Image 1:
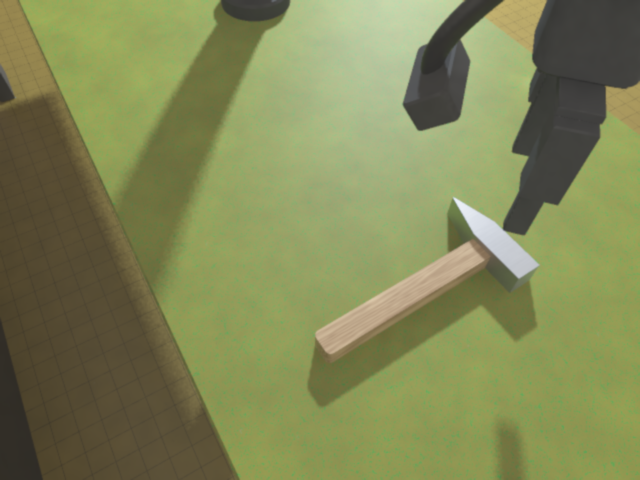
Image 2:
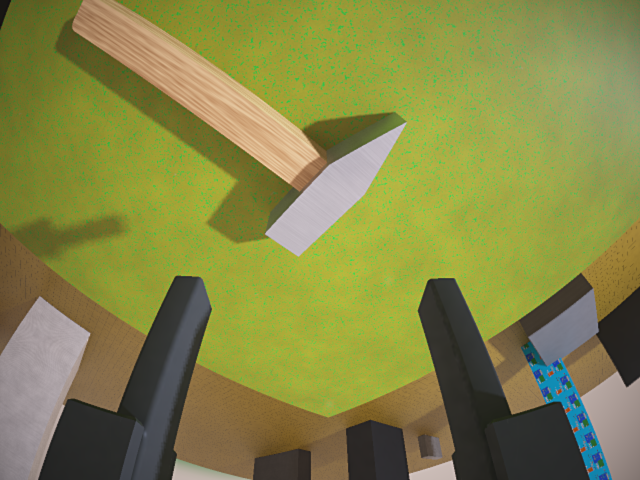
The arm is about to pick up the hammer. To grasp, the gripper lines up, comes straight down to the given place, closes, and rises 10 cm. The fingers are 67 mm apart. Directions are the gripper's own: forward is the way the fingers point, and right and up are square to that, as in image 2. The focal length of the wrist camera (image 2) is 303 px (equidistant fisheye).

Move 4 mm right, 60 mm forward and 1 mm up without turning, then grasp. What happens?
The fingers miss it, and close on air.

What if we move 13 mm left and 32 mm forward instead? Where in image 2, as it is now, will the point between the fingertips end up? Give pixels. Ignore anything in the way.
(282, 235)

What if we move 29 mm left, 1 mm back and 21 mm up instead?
(208, 239)

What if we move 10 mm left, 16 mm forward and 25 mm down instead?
(289, 309)

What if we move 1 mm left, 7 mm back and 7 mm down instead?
(310, 327)

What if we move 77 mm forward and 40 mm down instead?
(315, 248)

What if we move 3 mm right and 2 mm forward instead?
(323, 290)

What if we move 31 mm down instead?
(314, 352)

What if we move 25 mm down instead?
(314, 343)
